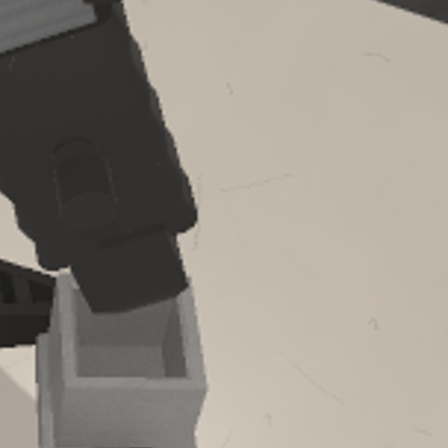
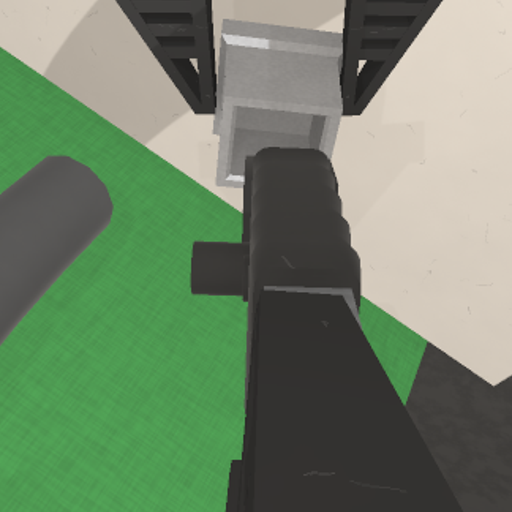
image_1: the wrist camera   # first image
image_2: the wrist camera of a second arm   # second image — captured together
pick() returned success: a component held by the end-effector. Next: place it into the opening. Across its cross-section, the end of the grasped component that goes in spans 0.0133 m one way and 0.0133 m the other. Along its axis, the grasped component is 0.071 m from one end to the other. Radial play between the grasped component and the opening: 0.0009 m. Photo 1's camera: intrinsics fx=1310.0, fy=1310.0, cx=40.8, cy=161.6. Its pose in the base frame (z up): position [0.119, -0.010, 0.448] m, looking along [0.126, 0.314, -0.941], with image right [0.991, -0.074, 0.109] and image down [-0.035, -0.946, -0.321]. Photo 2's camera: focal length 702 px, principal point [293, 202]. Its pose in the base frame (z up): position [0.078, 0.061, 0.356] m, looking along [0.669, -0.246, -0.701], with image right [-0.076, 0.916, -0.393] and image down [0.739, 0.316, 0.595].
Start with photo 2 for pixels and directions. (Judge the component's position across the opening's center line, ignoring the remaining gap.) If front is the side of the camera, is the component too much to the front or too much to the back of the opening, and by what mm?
Too much to the back, 0.8 mm.

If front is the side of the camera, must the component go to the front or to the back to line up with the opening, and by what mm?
To the front, 0.8 mm.

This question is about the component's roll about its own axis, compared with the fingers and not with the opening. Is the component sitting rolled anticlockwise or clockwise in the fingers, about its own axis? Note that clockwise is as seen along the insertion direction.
anticlockwise

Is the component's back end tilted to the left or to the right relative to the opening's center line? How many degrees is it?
right, 1.4°

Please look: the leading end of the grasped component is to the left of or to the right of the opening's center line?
right

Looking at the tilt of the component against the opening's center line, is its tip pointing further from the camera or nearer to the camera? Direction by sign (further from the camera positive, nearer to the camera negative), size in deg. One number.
22.8

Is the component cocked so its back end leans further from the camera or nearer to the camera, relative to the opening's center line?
nearer

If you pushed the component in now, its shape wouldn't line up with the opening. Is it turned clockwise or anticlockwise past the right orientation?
It's turned anticlockwise past it.

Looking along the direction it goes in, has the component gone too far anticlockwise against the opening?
Yes
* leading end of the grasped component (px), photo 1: [141, 282]
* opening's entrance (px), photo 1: [130, 329]
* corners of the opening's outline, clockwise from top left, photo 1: [74, 286], [176, 288], [188, 374], [80, 373]
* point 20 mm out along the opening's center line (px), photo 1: [150, 239]
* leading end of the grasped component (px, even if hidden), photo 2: [284, 186]
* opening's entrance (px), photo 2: [276, 149]
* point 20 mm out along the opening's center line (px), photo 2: [276, 230]
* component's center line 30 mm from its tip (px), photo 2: [292, 262]
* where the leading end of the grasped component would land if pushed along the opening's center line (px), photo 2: [284, 152]
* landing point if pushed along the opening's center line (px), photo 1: [133, 320]
